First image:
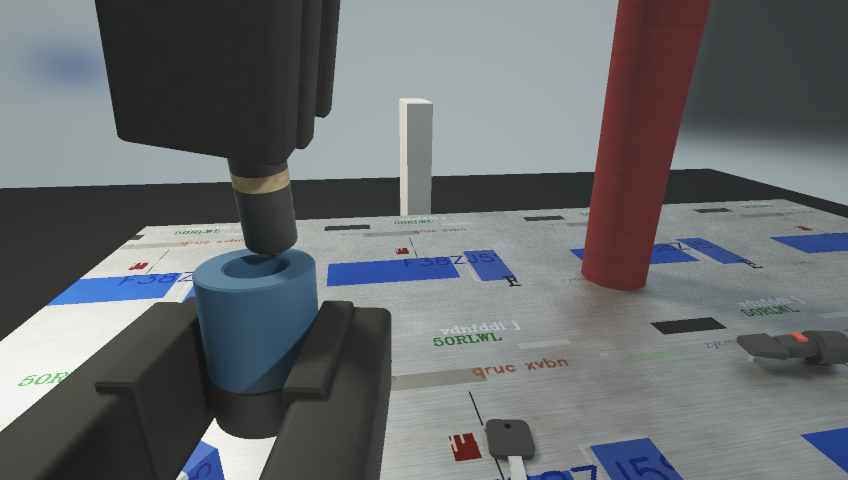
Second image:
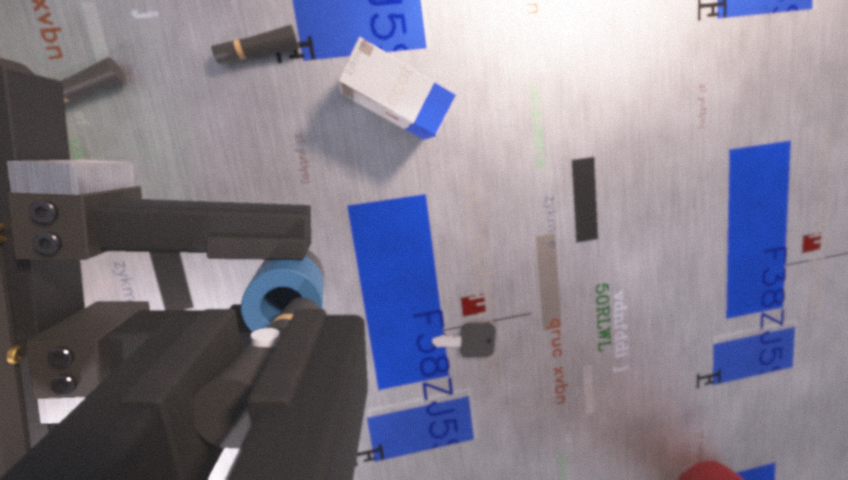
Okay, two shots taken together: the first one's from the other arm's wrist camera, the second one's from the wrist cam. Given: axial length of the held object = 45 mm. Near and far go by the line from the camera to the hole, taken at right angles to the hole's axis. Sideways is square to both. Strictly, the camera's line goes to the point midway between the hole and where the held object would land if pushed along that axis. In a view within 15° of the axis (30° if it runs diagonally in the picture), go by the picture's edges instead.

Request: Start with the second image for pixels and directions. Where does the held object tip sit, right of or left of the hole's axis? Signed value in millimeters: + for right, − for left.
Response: 5.9
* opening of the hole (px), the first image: (256, 265)
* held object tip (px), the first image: (272, 241)
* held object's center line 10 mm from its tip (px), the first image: (264, 195)
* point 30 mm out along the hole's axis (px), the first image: (237, 96)
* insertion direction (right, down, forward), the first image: [-0.03, 0.95, 0.32]
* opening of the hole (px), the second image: (282, 307)
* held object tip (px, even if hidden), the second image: (303, 314)
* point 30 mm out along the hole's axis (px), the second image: (266, 357)
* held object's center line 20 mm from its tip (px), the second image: (279, 346)
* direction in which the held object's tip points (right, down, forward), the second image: [-0.01, -0.20, 0.98]
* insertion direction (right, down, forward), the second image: [-0.21, -0.20, 0.96]
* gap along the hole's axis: 2.7 mm
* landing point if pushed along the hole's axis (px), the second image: (304, 310)
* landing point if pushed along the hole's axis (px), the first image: (273, 254)

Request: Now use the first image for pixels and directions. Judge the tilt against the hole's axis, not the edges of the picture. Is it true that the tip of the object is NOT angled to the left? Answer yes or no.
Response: yes

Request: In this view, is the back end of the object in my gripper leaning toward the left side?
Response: Yes
